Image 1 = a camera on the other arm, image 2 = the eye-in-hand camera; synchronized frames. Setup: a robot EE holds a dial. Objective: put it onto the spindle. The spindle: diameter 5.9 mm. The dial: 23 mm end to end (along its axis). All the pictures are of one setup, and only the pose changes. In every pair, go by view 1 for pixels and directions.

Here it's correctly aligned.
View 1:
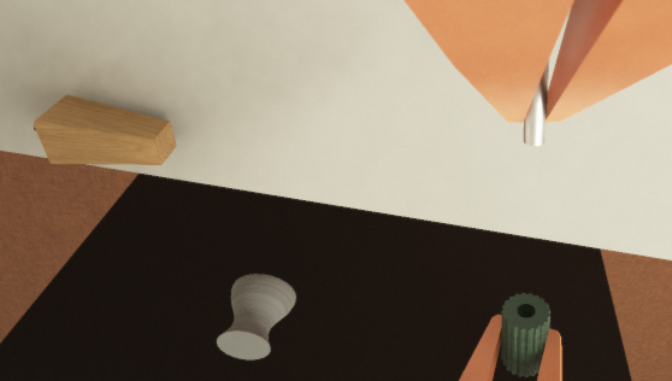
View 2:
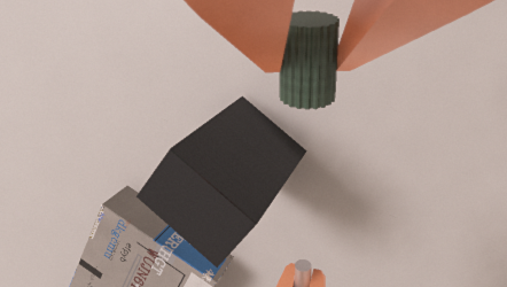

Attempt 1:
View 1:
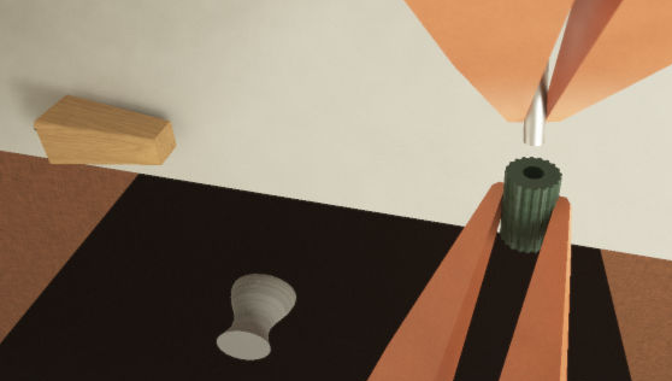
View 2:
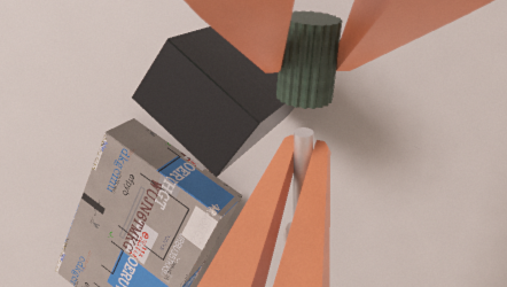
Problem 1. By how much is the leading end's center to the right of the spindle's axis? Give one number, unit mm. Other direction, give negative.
0.3
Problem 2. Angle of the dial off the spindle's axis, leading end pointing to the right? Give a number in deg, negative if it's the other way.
3
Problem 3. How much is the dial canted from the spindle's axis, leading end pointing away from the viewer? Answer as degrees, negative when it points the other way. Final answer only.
-3
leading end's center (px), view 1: (533, 172)
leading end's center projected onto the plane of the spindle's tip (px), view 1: (535, 138)
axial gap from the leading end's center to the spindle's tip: 10.9 mm

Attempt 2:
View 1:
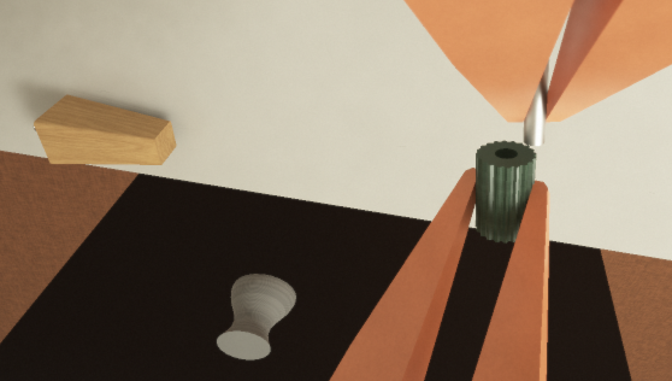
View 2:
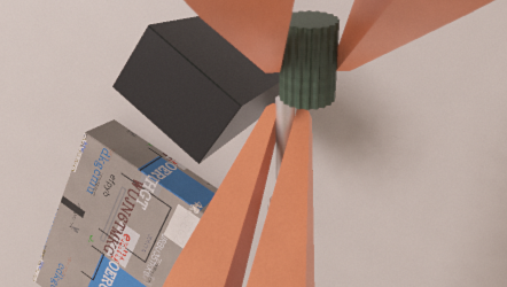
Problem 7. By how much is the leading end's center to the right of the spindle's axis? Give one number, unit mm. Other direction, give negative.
-7.3
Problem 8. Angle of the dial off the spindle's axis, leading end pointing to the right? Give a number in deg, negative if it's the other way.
1
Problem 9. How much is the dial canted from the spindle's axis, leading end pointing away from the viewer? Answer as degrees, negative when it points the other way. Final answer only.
3
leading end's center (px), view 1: (506, 153)
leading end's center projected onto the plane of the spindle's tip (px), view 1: (506, 145)
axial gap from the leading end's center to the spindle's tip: 2.4 mm

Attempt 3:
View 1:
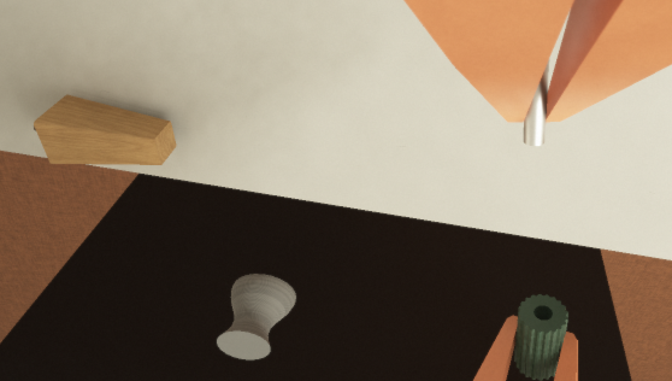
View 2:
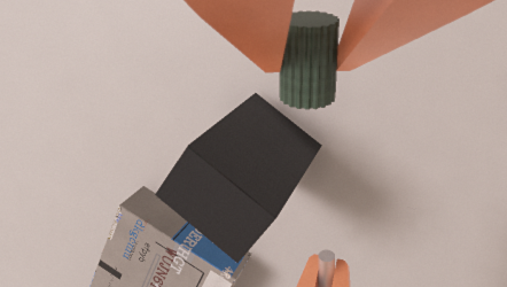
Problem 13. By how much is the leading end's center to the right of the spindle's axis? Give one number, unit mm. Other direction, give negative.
5.6
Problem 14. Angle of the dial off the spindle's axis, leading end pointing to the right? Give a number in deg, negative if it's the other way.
2
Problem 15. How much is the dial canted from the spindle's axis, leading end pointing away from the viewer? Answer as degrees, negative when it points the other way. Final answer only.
0
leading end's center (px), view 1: (543, 312)
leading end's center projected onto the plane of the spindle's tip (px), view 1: (554, 146)
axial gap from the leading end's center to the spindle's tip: 61.8 mm

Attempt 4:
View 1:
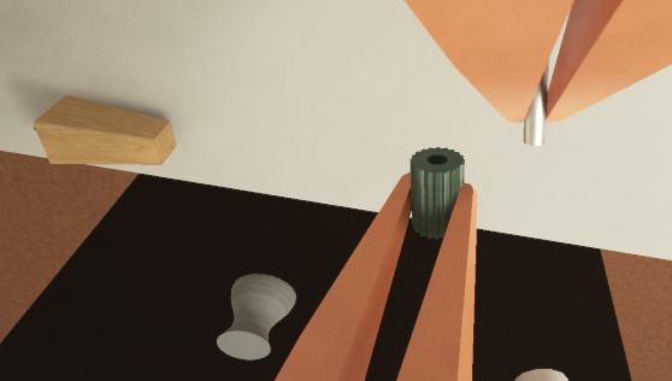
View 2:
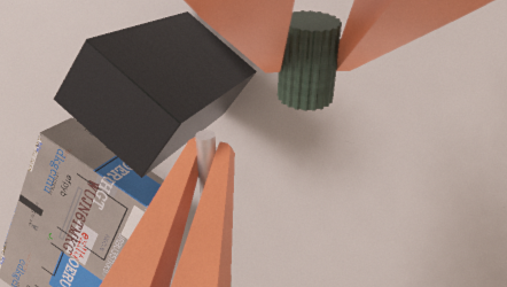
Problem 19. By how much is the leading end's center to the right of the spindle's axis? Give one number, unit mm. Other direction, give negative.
-27.5
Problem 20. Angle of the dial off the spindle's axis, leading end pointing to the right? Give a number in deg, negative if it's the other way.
3
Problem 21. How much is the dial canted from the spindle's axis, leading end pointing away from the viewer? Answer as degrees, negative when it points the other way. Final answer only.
2
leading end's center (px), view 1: (437, 159)
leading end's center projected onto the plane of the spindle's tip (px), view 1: (435, 123)
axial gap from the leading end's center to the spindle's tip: 12.0 mm
